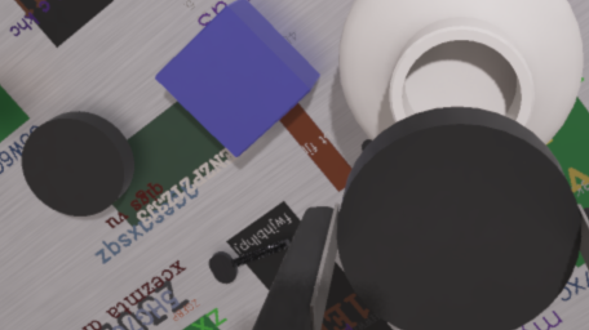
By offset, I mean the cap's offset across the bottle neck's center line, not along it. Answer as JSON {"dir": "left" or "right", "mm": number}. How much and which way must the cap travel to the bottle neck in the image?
{"dir": "right", "mm": 3}
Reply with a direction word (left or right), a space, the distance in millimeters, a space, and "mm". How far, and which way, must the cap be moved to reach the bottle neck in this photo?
right 3 mm
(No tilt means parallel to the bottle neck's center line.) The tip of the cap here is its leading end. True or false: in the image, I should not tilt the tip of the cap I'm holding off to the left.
True
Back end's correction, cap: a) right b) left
b
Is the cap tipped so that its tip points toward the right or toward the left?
Its tip points toward the left.
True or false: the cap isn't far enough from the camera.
False
